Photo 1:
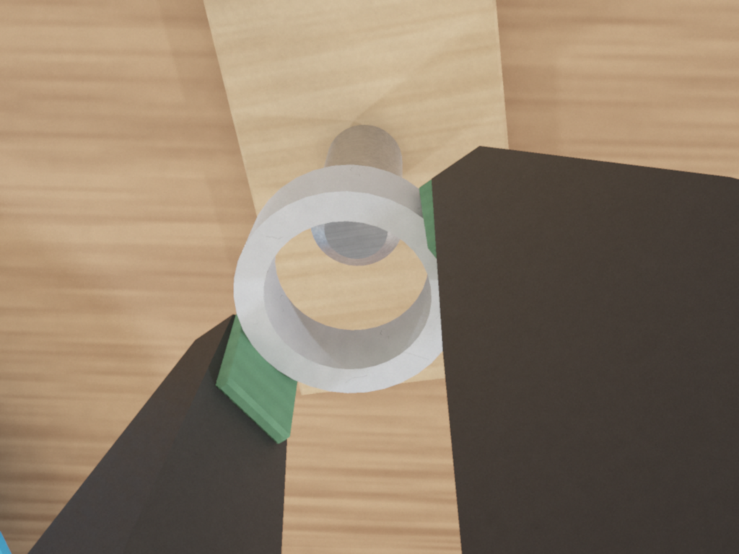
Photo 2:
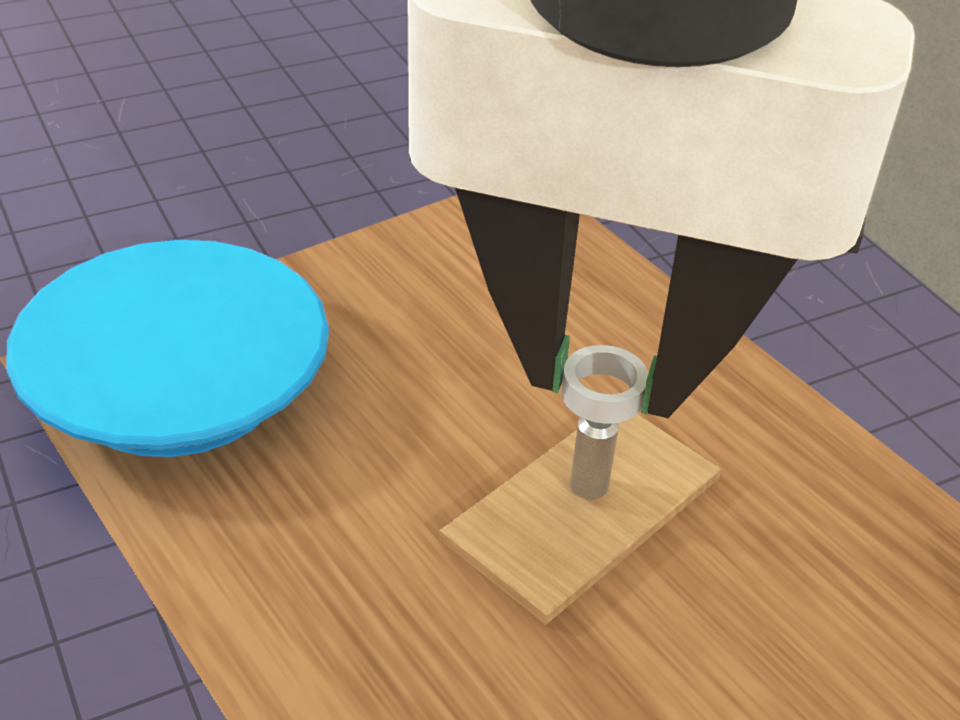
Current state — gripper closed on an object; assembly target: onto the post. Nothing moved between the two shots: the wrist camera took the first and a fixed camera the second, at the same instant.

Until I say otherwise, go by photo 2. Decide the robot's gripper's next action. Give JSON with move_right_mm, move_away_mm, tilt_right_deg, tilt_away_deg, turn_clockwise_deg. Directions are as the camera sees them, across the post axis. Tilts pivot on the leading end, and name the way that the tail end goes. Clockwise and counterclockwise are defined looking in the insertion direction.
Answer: {"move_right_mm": 0.0, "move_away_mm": 0.0, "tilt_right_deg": 0, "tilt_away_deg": 0, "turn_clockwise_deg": 0}
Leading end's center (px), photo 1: (351, 263)
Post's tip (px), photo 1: (356, 230)
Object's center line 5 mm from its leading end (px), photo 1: (349, 283)
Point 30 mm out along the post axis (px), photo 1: (340, 355)
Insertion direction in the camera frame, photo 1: [0.03, -0.45, 0.89]
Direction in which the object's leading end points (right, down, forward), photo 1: [0.03, -0.45, 0.89]
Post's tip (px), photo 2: (599, 419)
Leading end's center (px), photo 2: (602, 394)
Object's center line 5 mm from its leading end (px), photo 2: (604, 382)
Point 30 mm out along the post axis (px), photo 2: (610, 343)
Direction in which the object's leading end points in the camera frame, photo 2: [-0.05, 0.75, 0.66]
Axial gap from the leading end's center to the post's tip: 1.00 cm
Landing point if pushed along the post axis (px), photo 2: (599, 419)
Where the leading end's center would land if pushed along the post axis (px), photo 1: (355, 230)
